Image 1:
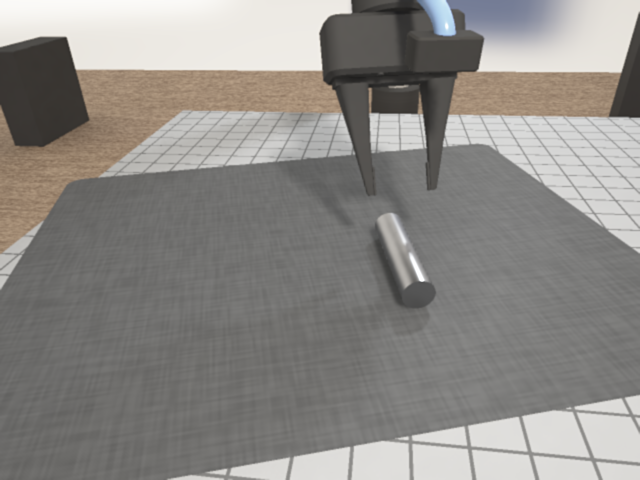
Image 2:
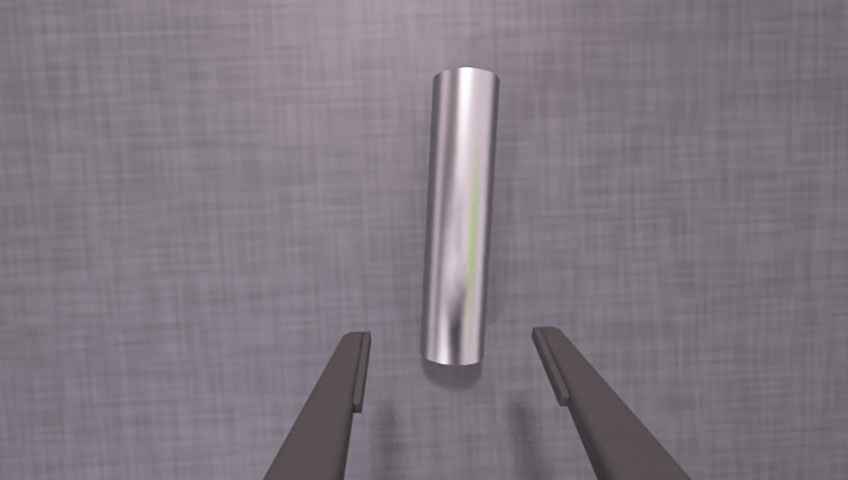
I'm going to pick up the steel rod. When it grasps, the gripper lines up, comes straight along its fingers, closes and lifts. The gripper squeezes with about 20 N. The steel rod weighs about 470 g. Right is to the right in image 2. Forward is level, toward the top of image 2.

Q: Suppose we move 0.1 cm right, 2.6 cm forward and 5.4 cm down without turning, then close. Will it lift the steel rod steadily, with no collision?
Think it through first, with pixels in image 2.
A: Open fingertips: [386, 237] and [495, 235]
Their height above the table: 0.4 cm
Way in: clear.
The fingers overlap it by 2.6 cm from their tips.
Width at the pads: 2.6 cm
Once gripped, the pads press on it about 5° from head-on.
Weight: about 470 g
Center of mass: [458, 219]
The pads can hold that.
Answer: Yes

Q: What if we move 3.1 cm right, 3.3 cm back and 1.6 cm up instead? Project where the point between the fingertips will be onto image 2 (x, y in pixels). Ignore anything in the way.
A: [581, 479]

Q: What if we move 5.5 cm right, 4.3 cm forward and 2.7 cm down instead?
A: [595, 193]
